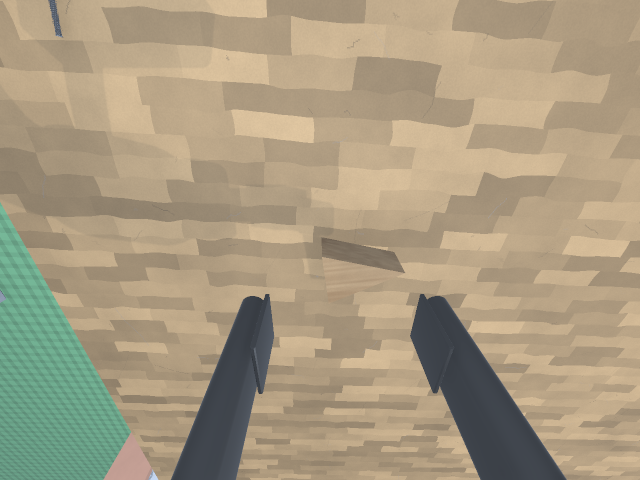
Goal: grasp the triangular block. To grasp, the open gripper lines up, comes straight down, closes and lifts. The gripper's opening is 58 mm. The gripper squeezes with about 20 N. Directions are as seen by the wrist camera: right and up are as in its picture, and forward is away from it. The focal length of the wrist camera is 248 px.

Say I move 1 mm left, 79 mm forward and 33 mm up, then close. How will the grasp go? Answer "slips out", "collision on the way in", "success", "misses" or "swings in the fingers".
collision on the way in

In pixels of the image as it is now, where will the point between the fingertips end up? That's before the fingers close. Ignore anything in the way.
(331, 237)
